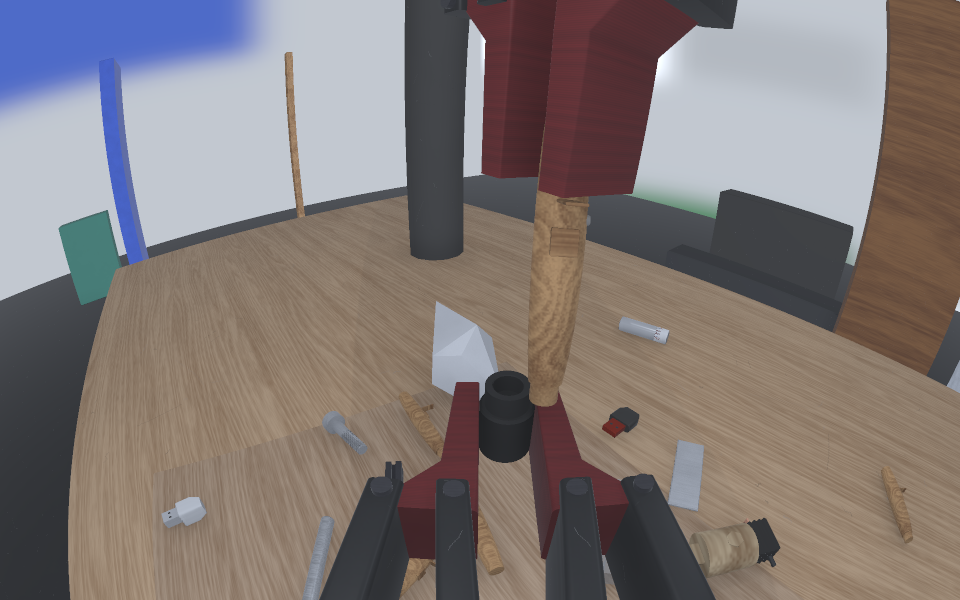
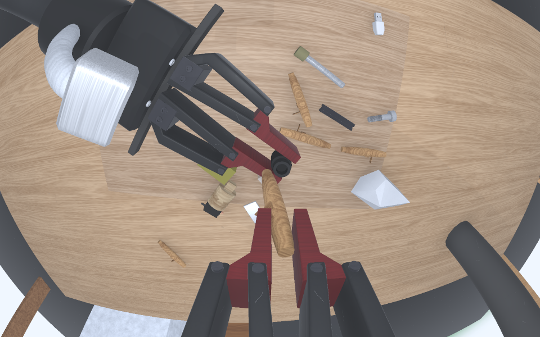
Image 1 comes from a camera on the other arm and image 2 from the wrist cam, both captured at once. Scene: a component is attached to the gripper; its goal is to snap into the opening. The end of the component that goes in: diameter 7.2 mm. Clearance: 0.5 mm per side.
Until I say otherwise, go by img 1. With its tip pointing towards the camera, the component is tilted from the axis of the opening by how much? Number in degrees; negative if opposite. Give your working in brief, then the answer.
If it were straight, the component would be seen about 48° from end-on
It's seen about 60° from end-on
Its back end leans 60 - 48 = 12° away from the camera, so its tip points towards the camera
Answer: 12

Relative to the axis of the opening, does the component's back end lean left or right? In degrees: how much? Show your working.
Tip at x=542, y=399
30 mm back along its center line: x=555, y=282
If it were straight, that would be at x=556, y=293
The difference has a component of 0.1 px left
At about 4.56 px/mm, that's 0.1 / 4.56 = 0.0 mm
Its back end leans asin(0.0 / 30) = 0° that way
Answer: 0°

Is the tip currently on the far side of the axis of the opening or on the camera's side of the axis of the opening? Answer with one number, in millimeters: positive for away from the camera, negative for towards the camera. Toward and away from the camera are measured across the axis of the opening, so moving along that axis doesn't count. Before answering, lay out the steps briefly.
Img 1: tip at x=542, y=399, opening at x=508, y=385
Img 2: tip at x=266, y=173, opening at x=281, y=169
Let g be the gap along the axis, d the offset away from img 1's camera, and s the offset to the right in img 1
s ≈ 9.2 mm
In img 1 it looks -3.2 mm out along the axis: 0.76 g + 0.65 d - 0.04 s = -3.2
In img 2 it looks -11.0 mm across the axis (right is positive): 0.6 d - 0.8 s = -11.0
Solving: g = 1.5 mm, d = -6.1 mm
Answer: -6.1

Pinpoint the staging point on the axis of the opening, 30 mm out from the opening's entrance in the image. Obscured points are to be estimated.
x=514, y=282

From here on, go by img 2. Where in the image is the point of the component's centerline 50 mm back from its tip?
x=279, y=223

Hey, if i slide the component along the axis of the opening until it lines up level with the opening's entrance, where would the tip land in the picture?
x=266, y=172

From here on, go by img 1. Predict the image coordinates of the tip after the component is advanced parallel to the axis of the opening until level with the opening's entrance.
x=542, y=403
